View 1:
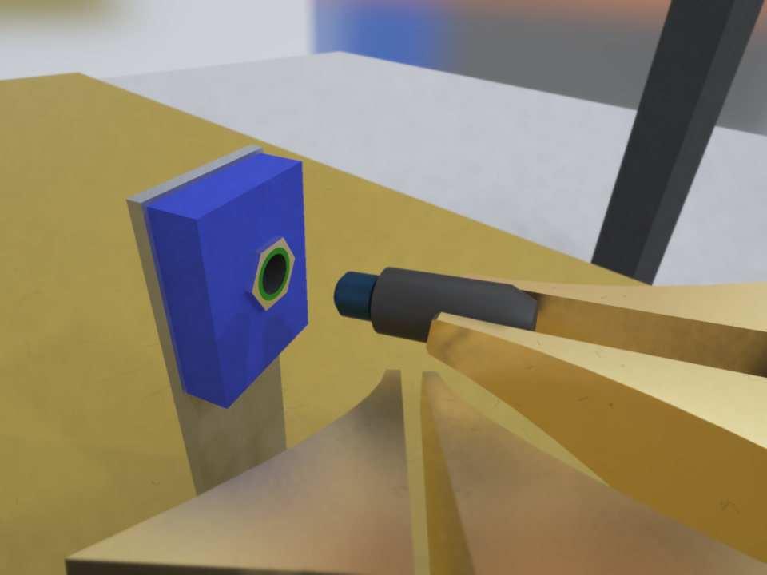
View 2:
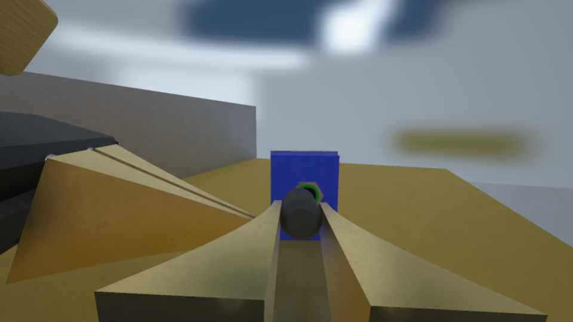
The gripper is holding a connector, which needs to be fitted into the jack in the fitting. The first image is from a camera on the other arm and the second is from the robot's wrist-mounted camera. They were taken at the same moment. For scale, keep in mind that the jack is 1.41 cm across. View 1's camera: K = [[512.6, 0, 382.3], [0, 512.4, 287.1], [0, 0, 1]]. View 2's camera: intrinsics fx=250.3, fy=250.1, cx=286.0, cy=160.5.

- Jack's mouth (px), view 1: [274, 274]
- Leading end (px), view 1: [341, 292]
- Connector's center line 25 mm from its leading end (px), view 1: [421, 306]
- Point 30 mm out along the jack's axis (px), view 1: [356, 297]
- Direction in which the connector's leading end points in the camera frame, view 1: [-0.92, -0.15, 0.37]
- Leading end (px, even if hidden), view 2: [298, 199]
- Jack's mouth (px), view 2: [307, 195]
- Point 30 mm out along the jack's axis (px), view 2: [309, 209]
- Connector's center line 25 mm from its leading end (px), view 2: [299, 208]
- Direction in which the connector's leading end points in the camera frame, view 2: [0.02, -0.03, 1.00]
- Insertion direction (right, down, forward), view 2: [0.03, -0.15, 0.99]
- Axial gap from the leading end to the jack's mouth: 28.4 mm
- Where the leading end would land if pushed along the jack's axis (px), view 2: [297, 188]
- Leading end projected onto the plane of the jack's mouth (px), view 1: [260, 269]
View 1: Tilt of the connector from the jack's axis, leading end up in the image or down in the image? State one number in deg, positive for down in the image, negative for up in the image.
6
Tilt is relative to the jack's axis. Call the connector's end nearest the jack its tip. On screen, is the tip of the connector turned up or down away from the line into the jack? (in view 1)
down
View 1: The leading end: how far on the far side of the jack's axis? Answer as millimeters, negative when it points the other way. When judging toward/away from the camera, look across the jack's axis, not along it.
-9.3
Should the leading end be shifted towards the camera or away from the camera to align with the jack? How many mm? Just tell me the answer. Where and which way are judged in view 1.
Away, 9.3 mm
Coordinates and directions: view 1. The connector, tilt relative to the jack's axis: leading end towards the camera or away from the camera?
Away
